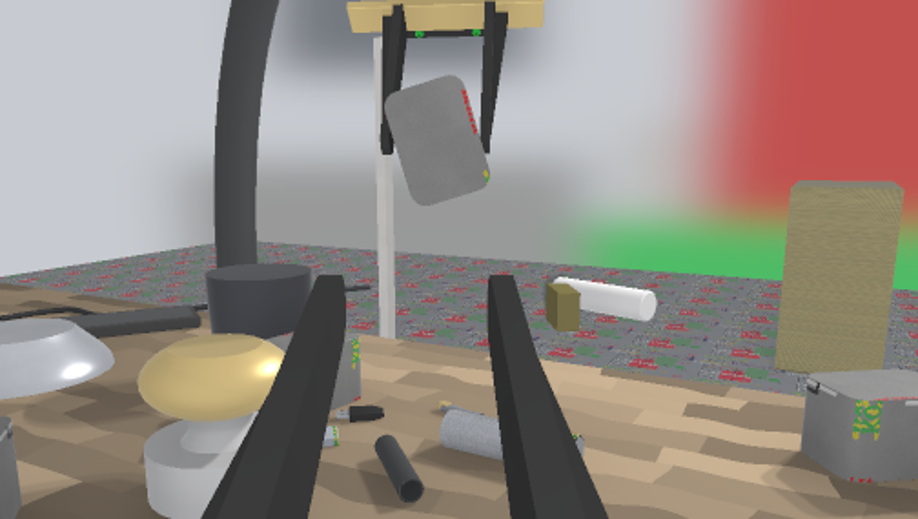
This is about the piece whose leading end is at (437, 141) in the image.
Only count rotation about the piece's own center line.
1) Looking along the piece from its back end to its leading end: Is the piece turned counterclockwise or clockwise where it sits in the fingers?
clockwise
